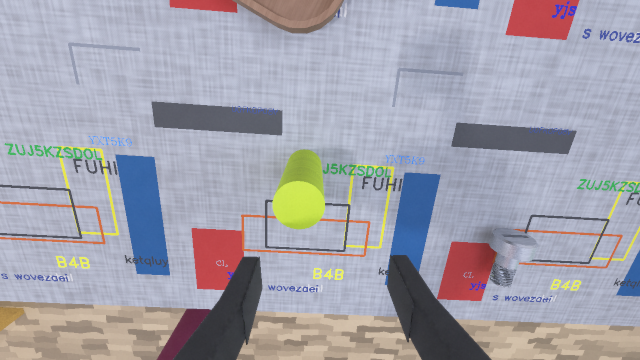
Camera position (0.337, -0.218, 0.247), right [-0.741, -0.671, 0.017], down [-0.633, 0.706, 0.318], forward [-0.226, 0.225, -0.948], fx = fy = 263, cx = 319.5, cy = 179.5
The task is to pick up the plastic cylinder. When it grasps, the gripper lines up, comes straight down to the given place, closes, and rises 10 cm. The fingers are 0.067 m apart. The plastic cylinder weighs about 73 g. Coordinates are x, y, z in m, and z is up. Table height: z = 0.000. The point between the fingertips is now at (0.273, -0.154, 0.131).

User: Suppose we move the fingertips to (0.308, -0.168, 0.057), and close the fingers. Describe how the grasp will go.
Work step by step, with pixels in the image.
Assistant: Open fingertips: (254, 170) and (344, 170)
Their height above the table: 0.057 m
Way in: clear.
The fingers overlap it by 0.037 m from their tips.
Width at the pads: 0.032 m
Once gripped, the pads press on it about 10° from head-on.
Weight: about 73 g
Center of mass: (302, 181), 0.011 m horizontally from the middle of where it's gripped
The pads can hold that.
Answer: It's held firmly, and lifts cleanly.

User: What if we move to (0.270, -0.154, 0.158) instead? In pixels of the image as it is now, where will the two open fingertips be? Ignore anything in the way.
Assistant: (253, 316) and (408, 314)

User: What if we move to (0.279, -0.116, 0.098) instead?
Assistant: (227, 271) and (327, 270)

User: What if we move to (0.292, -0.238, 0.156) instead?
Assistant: (353, 138) and (544, 137)

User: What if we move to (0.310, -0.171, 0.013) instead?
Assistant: (265, 153) and (339, 152)
